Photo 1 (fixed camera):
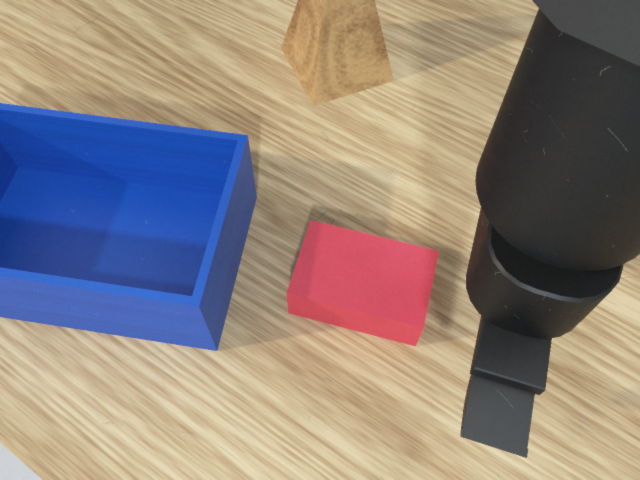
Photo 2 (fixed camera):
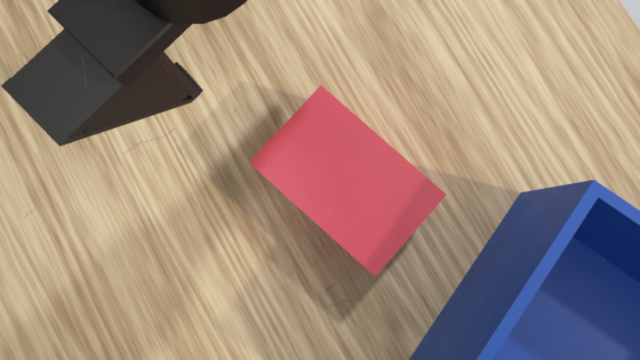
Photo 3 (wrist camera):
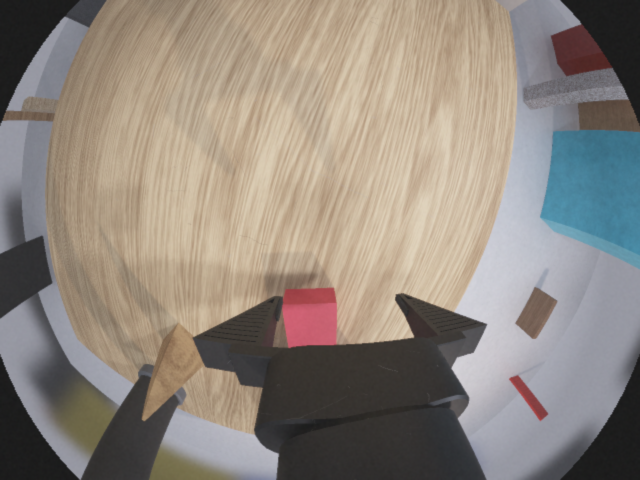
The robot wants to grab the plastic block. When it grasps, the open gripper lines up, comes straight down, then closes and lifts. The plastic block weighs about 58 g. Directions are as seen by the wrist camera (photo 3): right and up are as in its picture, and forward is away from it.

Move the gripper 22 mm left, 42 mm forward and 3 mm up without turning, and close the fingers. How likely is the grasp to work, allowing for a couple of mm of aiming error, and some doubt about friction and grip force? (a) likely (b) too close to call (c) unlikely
c
